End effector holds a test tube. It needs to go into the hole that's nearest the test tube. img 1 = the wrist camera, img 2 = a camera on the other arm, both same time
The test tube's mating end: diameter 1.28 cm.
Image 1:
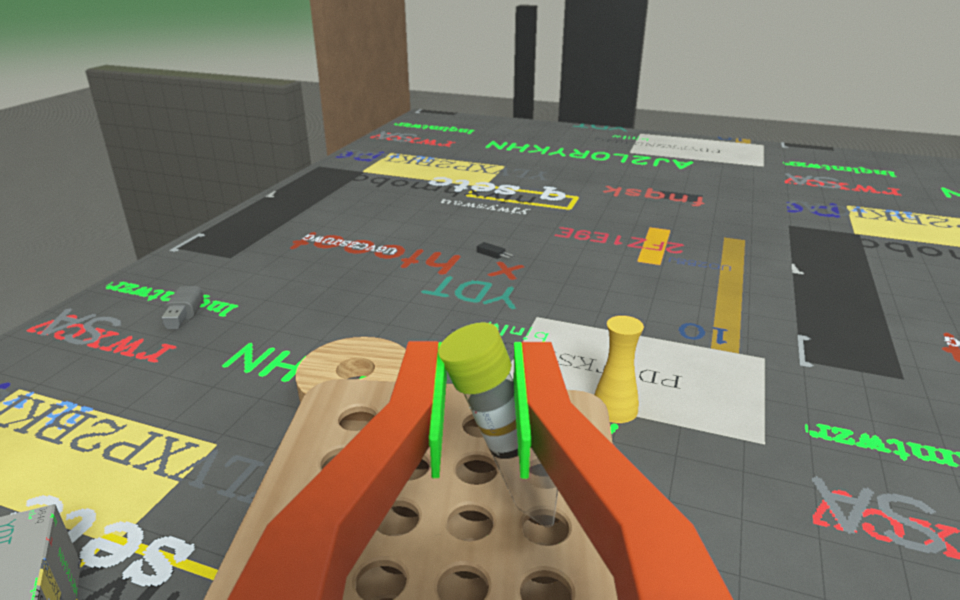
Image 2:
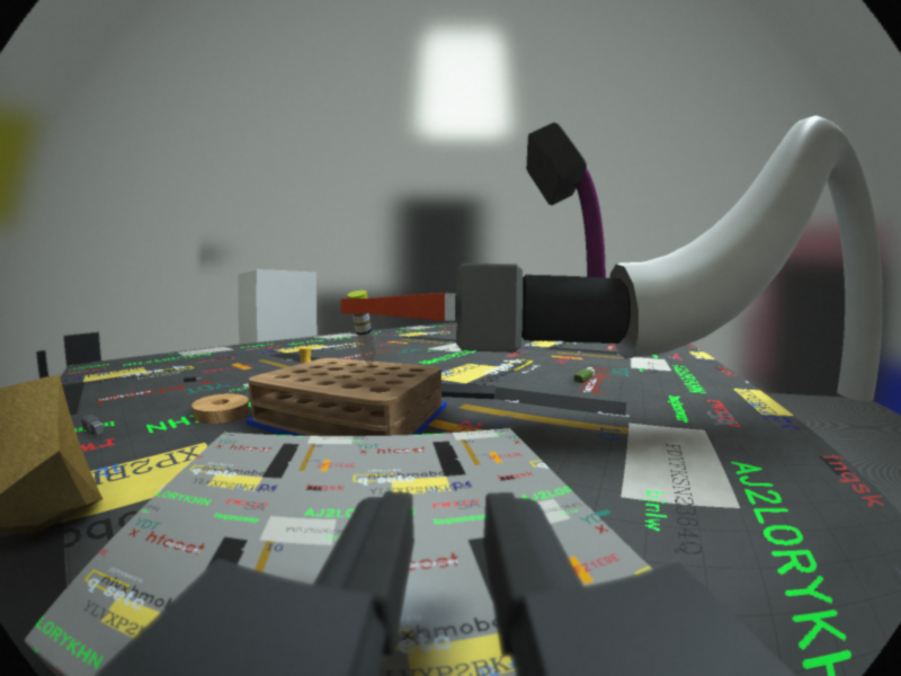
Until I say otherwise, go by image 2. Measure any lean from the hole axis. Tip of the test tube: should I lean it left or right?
Left.
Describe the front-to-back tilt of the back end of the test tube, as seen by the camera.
Leaning toward the camera
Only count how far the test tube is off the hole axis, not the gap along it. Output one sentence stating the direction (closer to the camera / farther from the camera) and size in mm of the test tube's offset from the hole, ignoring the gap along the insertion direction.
The test tube is 0.7 mm farther from the camera.
